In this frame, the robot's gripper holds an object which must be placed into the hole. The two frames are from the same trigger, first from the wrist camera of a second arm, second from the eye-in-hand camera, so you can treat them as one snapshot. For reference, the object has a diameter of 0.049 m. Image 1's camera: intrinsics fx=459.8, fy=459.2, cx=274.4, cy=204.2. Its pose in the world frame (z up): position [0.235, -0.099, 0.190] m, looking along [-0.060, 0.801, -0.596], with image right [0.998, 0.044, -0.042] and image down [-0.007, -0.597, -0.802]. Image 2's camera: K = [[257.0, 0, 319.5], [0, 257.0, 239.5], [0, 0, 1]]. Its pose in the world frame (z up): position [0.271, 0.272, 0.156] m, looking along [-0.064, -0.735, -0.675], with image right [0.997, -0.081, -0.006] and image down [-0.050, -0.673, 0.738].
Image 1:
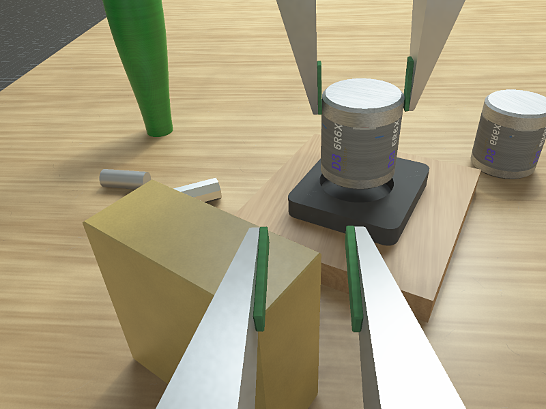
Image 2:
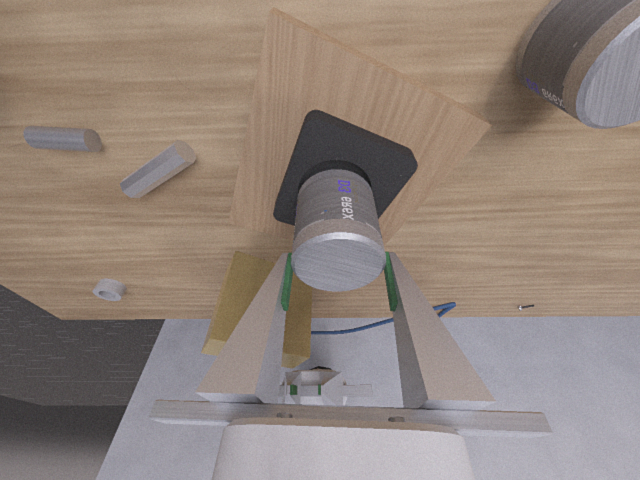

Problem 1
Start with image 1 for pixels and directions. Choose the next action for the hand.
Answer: It's lined up and straight, so guide it straight in.
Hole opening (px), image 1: x=356, y=180
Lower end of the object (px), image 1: x=357, y=170
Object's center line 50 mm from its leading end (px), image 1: x=362, y=100
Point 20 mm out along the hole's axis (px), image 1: x=358, y=155
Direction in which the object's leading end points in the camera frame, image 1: [0.04, 0.80, 0.60]
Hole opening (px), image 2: x=334, y=193
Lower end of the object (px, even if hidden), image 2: x=334, y=200
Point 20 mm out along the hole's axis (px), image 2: x=335, y=212
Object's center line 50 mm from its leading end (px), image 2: x=338, y=260
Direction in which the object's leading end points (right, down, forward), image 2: [0.01, -0.74, 0.68]
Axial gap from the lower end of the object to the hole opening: 8 mm
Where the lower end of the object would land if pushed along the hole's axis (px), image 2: x=334, y=192
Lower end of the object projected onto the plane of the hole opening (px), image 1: x=356, y=180
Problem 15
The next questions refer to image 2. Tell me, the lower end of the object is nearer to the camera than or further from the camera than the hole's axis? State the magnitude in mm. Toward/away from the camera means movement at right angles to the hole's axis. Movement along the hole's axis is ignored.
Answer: 0 mm
